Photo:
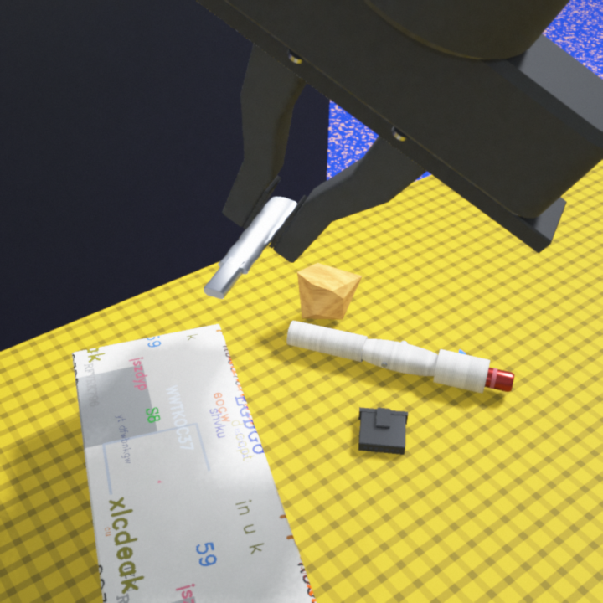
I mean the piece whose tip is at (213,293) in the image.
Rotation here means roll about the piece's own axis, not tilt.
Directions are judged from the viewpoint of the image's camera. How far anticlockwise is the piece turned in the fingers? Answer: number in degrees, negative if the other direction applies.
31.7

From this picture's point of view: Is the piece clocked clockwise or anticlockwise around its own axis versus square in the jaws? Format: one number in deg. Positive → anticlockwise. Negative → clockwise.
31.7
